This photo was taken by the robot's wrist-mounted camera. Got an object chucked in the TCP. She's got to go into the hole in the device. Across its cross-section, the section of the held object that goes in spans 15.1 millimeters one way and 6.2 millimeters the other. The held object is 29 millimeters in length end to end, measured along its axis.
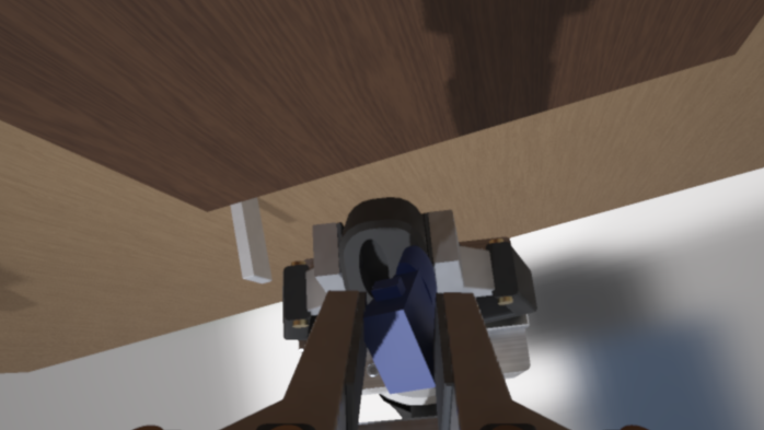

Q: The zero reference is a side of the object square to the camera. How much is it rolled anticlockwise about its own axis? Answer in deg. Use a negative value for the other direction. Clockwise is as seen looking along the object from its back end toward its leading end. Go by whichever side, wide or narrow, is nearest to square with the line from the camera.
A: 33.8
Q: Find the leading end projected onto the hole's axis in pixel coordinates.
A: (373, 273)
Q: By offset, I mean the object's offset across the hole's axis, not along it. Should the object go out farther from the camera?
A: Yes
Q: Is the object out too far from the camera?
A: No
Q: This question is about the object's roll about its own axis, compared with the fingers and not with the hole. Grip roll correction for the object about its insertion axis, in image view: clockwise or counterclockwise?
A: clockwise
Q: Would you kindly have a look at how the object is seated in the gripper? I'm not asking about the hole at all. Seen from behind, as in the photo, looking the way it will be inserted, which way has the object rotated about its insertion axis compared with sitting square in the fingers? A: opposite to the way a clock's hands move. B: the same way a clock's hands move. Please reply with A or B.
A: A
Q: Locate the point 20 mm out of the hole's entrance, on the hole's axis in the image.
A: (368, 318)
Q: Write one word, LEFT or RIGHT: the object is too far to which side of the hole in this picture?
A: RIGHT
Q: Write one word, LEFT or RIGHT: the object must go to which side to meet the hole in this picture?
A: LEFT
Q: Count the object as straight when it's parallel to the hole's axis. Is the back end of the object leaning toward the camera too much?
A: No
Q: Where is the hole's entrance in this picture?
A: (374, 270)
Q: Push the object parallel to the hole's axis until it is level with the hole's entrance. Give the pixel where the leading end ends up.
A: (422, 265)
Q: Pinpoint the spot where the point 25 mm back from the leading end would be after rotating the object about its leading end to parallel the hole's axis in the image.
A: (426, 331)
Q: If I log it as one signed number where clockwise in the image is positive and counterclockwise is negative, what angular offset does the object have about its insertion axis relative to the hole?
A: -12.6°
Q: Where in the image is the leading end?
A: (422, 268)
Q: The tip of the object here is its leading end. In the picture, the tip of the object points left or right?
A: right
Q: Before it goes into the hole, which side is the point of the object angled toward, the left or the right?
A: It's angled toward the right.
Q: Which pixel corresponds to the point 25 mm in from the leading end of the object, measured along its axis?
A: (400, 340)
